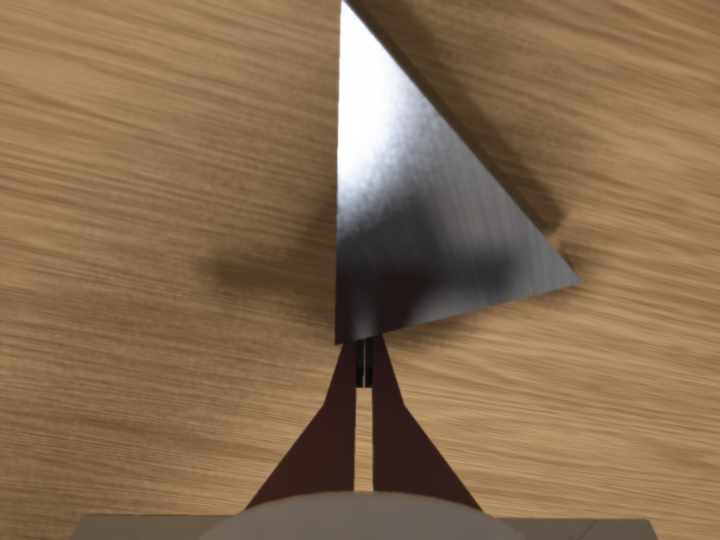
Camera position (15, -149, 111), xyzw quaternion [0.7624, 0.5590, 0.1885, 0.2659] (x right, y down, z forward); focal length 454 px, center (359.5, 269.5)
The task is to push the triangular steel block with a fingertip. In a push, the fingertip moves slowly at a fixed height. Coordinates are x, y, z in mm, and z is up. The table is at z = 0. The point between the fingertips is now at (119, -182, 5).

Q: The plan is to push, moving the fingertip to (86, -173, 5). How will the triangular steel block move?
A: It slides, and turns clockwise by about 25° (seen from above).

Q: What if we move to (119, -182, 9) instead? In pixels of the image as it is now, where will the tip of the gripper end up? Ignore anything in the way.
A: (364, 341)
